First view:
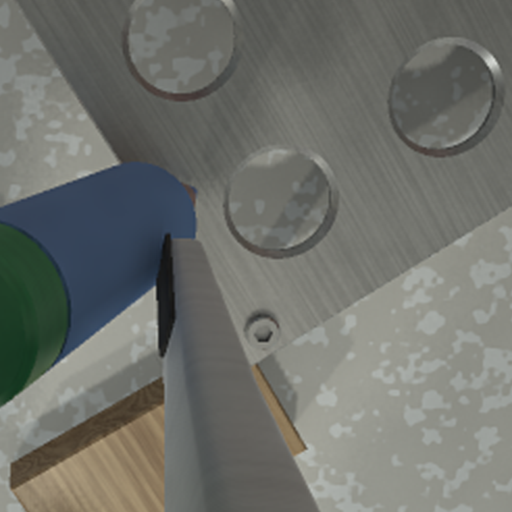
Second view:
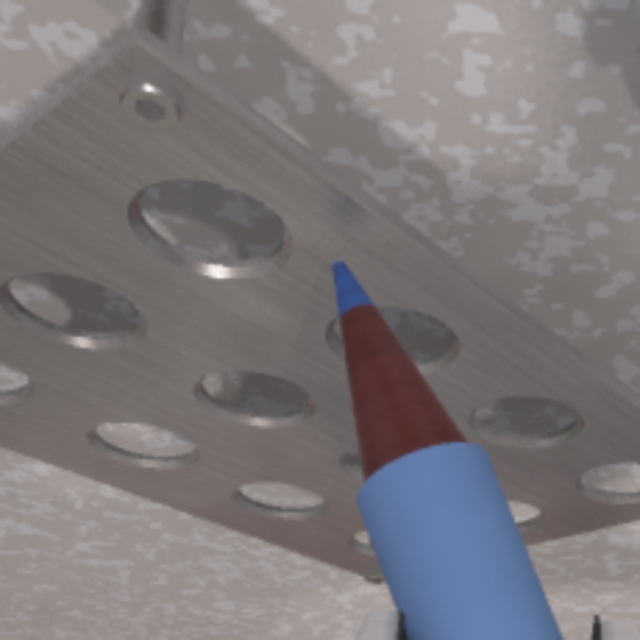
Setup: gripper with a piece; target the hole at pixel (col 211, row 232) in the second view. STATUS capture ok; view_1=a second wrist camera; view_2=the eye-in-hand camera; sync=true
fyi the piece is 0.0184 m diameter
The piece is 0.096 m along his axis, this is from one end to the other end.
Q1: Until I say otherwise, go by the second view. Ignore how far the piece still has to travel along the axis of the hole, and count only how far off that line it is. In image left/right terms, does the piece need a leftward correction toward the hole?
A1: Yes

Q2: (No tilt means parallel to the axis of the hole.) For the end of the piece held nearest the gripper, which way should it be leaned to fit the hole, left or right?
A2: left

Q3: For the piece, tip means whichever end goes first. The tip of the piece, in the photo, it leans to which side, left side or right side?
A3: left
